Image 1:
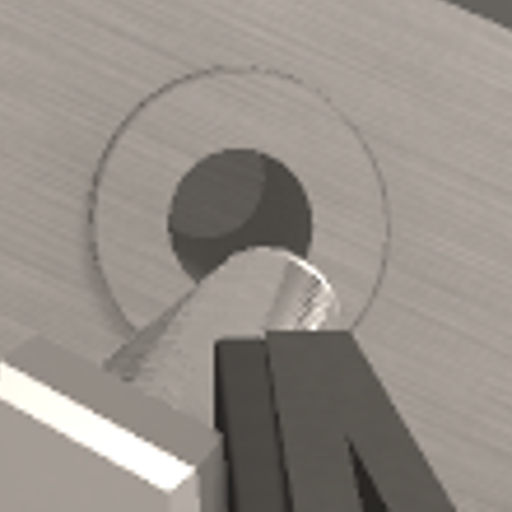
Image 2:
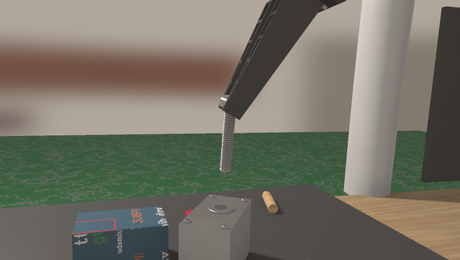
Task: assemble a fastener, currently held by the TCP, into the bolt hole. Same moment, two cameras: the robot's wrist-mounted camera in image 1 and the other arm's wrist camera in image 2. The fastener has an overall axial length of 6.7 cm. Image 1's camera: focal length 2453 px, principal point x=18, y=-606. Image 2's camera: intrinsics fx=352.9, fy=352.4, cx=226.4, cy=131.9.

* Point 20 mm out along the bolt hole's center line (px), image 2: x=221, y=185
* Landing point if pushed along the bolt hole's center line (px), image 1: x=228, y=257
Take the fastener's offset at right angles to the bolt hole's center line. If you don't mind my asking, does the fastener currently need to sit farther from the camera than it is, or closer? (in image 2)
farther
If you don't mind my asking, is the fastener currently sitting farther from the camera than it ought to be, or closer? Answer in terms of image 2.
closer
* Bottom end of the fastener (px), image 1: x=270, y=324
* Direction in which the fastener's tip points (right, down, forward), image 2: [-0.08, 0.92, 0.40]
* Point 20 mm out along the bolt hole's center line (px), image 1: x=264, y=255
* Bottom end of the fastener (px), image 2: x=225, y=169
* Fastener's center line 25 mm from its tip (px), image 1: x=201, y=399
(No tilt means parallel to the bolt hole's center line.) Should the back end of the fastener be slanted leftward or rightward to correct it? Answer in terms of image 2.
It should be slanted leftward.
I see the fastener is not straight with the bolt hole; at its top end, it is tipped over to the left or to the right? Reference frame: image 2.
It is tipped to the right.
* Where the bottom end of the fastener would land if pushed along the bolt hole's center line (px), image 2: x=224, y=207
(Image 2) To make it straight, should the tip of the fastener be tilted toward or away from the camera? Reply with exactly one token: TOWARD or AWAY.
TOWARD
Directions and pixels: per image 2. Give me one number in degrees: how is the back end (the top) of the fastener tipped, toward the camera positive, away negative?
+14°
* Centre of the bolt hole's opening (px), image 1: x=240, y=223
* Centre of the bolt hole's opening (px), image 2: x=221, y=207
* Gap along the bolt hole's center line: 35 mm
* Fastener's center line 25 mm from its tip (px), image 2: x=227, y=144
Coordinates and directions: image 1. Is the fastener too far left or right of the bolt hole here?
left
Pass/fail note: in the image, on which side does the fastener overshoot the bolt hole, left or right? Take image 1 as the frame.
Left
